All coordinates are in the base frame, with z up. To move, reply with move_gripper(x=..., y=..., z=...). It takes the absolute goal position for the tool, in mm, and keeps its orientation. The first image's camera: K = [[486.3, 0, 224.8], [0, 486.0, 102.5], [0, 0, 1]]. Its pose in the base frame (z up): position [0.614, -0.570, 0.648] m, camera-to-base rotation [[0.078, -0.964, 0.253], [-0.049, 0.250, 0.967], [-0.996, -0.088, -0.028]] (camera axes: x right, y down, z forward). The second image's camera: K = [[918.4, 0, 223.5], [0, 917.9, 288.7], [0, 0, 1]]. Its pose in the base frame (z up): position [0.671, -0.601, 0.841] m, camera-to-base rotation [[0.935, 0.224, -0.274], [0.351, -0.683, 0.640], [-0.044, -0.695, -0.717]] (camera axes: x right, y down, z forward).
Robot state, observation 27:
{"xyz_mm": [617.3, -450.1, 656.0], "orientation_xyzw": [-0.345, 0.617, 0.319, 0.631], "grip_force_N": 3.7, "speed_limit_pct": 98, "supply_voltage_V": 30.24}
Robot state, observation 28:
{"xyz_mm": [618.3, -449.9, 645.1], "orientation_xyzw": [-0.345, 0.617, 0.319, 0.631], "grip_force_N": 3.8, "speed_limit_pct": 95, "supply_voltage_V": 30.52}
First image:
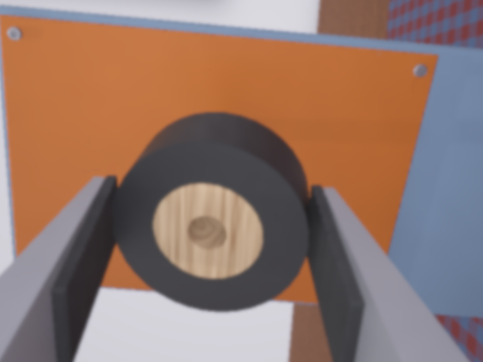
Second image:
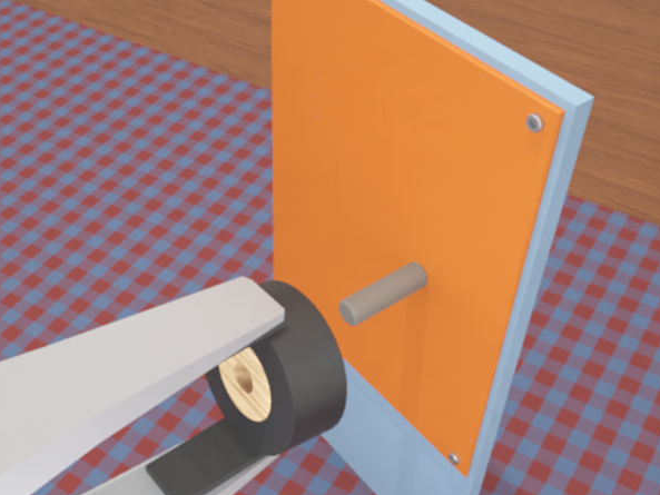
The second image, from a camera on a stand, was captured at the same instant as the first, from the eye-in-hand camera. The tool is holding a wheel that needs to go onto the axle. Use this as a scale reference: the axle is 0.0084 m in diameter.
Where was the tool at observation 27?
[617.3, -450.1, 656.0]

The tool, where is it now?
[618.3, -449.9, 645.1]

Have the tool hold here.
move_gripper(x=618.3, y=-449.9, z=645.1)

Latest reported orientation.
[-0.345, 0.617, 0.319, 0.631]

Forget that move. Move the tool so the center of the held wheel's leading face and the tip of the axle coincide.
move_gripper(x=627.3, y=-430.6, z=645.1)
